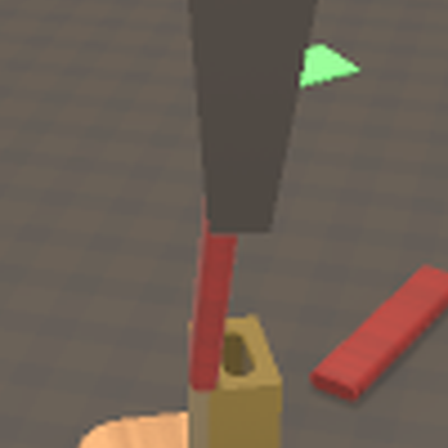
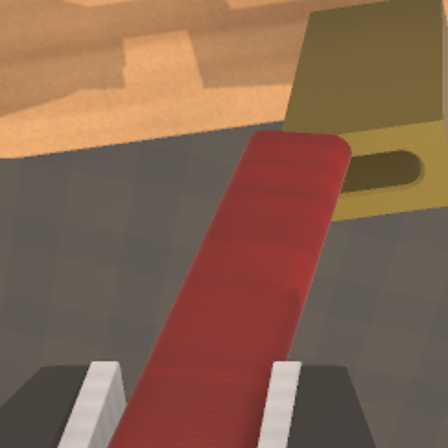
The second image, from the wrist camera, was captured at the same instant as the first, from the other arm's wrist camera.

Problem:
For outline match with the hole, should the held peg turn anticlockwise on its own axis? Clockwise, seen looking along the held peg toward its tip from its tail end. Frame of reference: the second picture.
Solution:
yes

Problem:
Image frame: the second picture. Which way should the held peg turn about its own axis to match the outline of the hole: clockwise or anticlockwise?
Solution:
anticlockwise

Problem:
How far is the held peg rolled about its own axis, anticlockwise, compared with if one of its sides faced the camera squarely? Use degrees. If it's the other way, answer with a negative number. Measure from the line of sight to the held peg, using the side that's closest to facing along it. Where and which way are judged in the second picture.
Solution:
21

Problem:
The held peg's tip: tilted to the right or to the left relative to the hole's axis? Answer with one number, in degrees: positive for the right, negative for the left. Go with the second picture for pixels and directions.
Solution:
6

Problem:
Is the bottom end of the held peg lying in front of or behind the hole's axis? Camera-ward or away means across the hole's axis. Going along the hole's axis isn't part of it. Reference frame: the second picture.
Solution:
in front

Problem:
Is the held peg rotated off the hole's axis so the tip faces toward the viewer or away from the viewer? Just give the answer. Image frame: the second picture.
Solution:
toward
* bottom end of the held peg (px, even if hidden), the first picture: (202, 368)
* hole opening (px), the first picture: (233, 352)
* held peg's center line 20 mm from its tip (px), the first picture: (215, 263)
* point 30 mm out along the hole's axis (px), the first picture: (238, 177)
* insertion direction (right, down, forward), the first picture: [0.02, 0.77, 0.64]
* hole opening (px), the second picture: (369, 174)
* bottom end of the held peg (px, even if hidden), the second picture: (300, 145)
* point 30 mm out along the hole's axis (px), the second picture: (350, 366)
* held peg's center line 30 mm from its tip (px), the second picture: (218, 357)
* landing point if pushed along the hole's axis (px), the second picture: (302, 135)
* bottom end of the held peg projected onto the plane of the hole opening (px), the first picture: (202, 380)
